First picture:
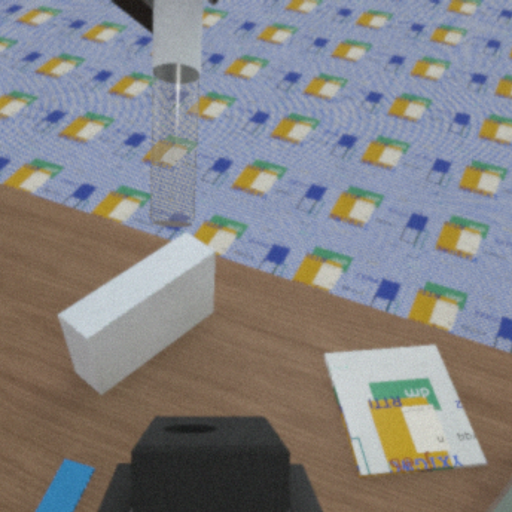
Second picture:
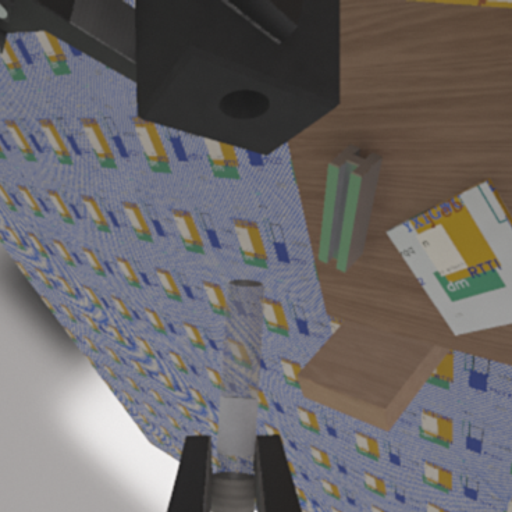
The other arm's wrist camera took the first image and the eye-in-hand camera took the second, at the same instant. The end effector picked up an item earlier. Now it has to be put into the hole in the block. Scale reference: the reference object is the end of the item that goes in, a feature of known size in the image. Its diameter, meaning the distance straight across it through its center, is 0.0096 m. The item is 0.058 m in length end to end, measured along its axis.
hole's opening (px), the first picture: (190, 428)
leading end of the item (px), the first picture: (172, 223)
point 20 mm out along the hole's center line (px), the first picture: (190, 343)
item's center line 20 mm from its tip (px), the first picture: (175, 120)
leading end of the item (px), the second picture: (245, 283)
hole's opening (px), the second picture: (244, 105)
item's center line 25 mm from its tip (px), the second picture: (239, 383)
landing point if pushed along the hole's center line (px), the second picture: (244, 94)
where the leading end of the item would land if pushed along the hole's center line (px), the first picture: (174, 430)
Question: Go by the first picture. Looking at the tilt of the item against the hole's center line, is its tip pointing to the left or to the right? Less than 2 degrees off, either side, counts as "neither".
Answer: left
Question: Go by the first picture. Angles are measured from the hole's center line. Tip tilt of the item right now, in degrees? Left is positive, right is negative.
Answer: +2°
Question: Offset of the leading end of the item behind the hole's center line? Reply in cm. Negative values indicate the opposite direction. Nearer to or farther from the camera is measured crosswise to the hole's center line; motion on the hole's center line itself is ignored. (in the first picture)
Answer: -0.22
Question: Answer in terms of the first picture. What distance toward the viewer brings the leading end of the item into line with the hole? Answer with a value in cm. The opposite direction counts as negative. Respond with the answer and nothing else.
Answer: -0.22
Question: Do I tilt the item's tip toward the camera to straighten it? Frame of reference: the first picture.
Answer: Yes.
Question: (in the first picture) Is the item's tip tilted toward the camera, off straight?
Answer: No.
